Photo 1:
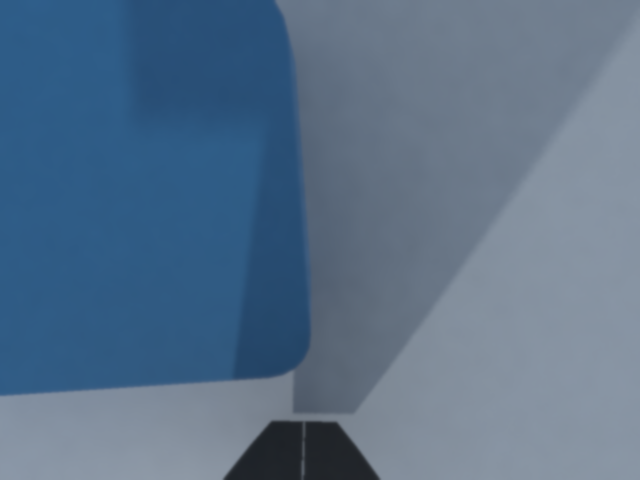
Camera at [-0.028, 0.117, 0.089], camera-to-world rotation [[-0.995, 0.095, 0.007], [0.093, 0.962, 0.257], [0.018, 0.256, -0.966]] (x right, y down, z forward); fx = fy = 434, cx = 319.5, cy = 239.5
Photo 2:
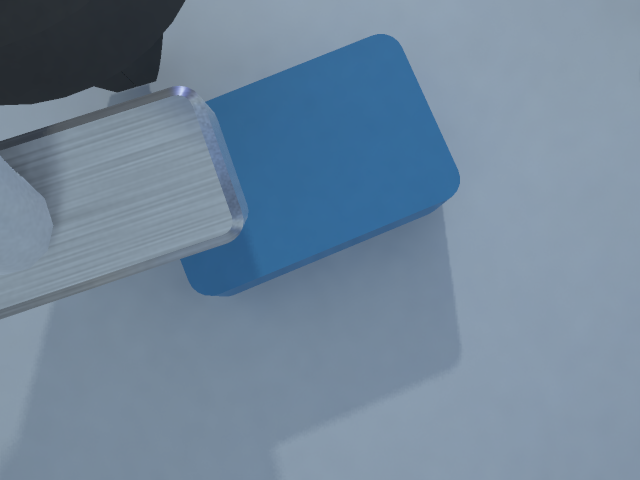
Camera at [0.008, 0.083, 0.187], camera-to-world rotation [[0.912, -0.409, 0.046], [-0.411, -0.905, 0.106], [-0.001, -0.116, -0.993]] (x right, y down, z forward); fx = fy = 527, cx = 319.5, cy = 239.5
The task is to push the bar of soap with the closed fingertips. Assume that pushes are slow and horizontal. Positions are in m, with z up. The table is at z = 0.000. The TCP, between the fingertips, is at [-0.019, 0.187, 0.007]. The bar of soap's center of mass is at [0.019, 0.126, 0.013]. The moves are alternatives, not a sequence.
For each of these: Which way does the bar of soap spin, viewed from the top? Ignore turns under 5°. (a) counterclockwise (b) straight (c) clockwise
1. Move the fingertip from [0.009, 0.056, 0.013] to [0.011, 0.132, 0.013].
c
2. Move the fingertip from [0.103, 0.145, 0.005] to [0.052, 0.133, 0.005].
b
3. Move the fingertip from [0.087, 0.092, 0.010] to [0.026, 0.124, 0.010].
b
